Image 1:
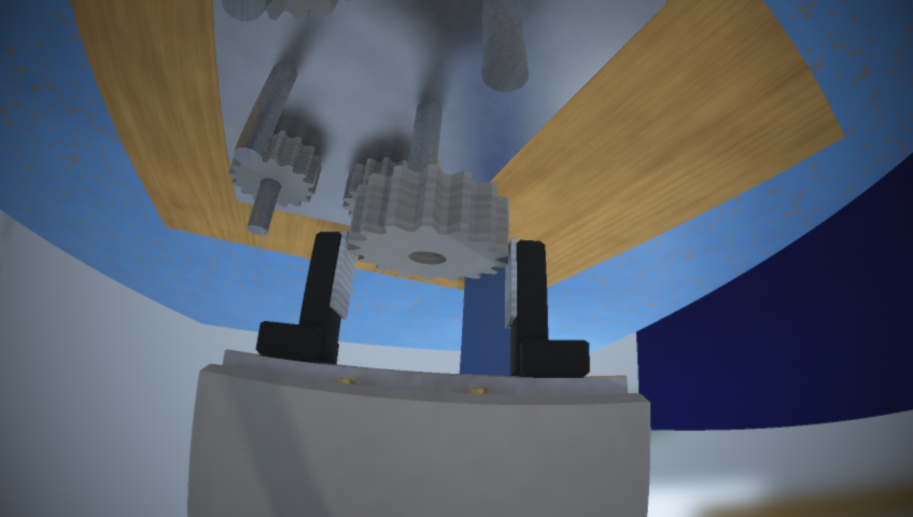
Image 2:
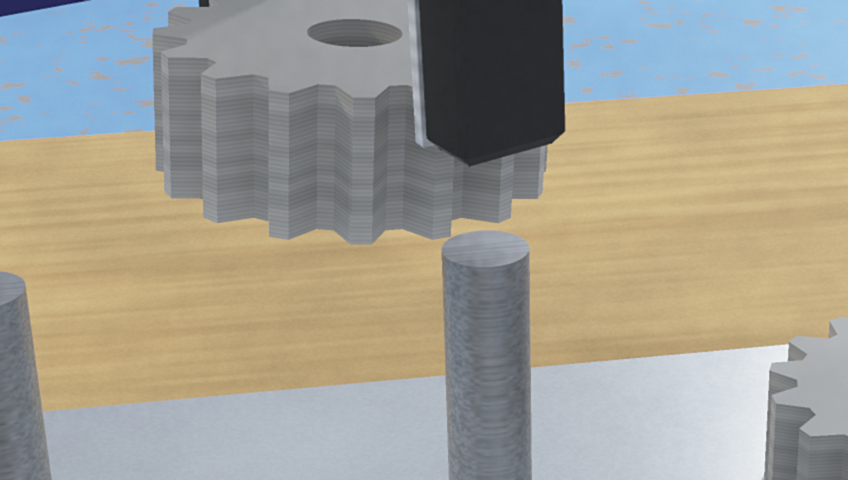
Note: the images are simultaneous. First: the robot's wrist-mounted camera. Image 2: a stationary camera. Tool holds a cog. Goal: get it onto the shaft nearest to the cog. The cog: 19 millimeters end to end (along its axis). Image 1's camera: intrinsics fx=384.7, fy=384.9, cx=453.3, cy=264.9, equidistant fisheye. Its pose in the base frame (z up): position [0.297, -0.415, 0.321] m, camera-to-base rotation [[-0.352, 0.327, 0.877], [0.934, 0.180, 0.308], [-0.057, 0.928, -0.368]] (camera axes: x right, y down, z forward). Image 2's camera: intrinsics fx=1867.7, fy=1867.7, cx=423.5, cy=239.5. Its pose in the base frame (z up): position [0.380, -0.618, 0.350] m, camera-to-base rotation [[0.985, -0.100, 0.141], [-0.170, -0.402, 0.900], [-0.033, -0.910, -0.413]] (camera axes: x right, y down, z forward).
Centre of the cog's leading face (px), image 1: [432, 205]
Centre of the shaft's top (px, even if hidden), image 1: [418, 196]
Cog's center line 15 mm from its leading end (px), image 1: [428, 246]
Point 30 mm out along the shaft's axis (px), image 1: [410, 267]
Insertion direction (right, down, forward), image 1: [0.06, -0.93, 0.37]
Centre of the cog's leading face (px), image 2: [352, 167]
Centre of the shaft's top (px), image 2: [485, 248]
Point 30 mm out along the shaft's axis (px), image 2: [480, 42]
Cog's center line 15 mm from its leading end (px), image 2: [354, 61]
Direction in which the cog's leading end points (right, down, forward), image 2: [-0.03, 0.92, 0.39]
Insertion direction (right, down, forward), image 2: [0.03, 0.91, 0.41]
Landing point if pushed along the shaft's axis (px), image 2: [356, 257]
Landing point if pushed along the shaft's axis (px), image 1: [435, 173]
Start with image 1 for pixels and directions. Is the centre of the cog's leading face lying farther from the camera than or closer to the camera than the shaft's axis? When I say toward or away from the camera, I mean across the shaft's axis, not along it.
Closer
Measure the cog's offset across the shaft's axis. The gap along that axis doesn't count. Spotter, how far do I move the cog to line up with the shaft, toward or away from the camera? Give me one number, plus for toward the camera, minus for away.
-17.1 mm
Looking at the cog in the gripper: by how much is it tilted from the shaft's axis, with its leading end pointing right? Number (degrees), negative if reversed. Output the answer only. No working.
0
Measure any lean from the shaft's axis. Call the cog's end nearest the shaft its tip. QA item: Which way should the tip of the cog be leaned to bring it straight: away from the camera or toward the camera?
The tip should be leaned 4° away from the camera.
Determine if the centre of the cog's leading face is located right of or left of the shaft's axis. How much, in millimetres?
Right, 5.4 mm
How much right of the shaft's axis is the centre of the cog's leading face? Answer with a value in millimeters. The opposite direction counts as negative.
5.4
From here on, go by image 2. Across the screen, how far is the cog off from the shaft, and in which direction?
17.8 mm to the left
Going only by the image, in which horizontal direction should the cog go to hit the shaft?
Rightward
